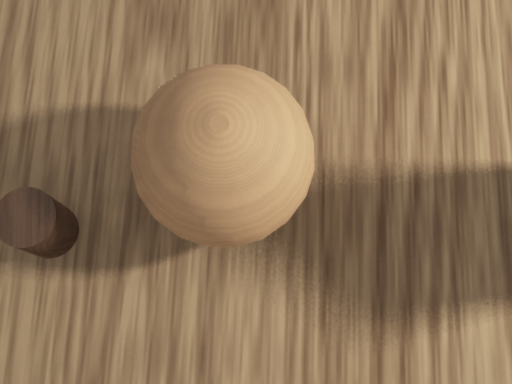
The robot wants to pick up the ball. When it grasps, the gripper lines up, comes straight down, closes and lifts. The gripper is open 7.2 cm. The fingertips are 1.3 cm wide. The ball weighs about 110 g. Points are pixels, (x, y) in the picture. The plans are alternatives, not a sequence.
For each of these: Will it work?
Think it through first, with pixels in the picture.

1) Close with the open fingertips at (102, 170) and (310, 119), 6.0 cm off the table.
Way in: clear.
The fingers overlap it by 0.9 cm from their tips.
They meet a corner or a slope.
That's too steep for friction to hold.
Answer: No

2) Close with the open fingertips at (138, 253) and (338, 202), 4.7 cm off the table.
Way in: clear.
The fingers overlap it by 1.2 cm from their tips.
They meet a corner or a slope.
That's too steep for friction to hold.
Answer: No
